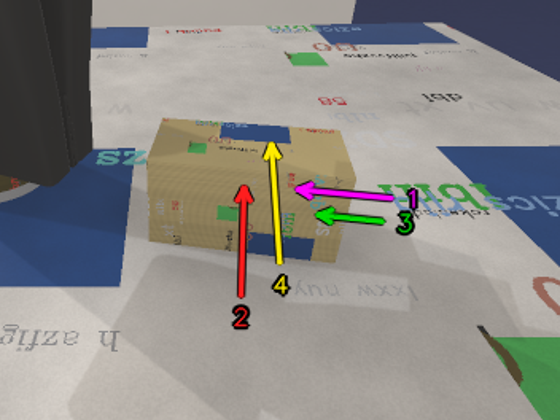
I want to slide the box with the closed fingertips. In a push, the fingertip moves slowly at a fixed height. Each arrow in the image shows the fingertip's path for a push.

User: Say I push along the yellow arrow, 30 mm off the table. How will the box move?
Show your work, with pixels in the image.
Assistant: The push goes from (279, 262) to (271, 144).
In the image, it goes mostly up.
The center of mass is at (243, 186). Projected to the push's height, it's at (246, 158).
The push's line passes right of the center of mass.
Pushing up, right of the center of mass, turns it counterclockwise.
Answer: It slides, and turns counterclockwise by about 40° (seen from above).
